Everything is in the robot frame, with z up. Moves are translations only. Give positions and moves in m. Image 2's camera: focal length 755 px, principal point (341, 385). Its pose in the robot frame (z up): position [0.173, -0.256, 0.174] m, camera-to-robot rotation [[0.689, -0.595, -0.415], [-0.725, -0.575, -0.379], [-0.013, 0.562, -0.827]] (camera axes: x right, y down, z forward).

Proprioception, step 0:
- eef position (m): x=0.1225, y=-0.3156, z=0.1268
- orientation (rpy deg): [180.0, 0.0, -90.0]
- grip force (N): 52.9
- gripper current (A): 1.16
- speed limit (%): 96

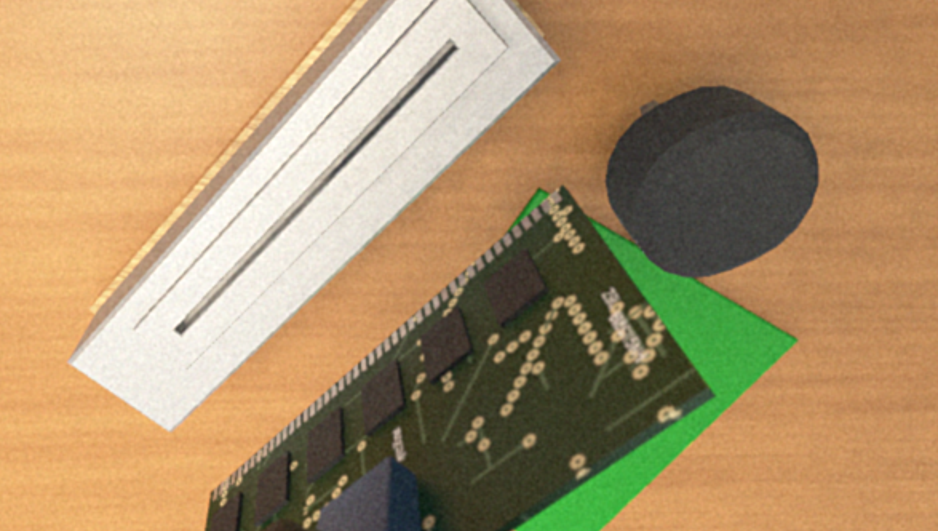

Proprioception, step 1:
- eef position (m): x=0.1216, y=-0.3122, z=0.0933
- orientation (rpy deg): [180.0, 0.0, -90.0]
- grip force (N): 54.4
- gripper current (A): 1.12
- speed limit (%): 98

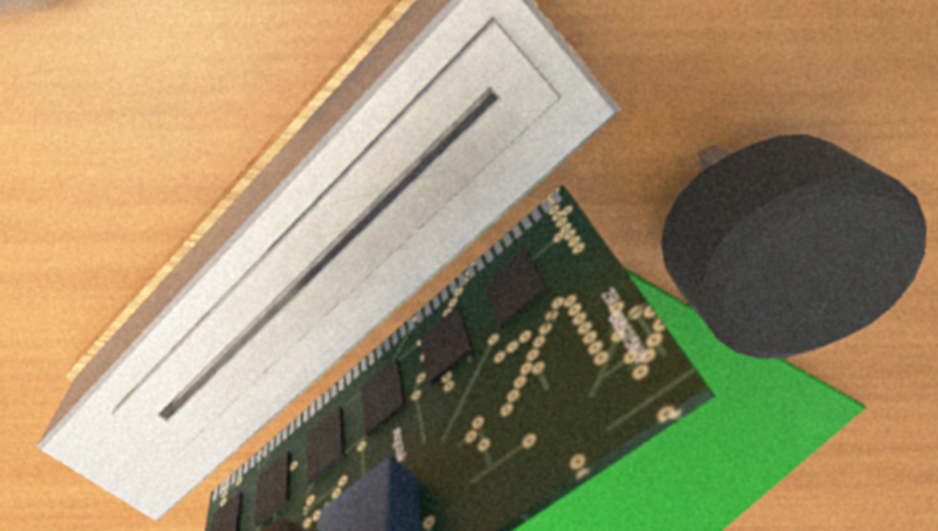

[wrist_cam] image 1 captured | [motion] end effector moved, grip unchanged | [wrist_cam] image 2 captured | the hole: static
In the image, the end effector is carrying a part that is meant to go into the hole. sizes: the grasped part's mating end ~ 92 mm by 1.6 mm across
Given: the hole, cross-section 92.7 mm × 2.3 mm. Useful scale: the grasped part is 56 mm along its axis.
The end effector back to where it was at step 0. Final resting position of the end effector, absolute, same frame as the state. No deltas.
x=0.1225, y=-0.3156, z=0.1268
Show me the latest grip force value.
54.4 N
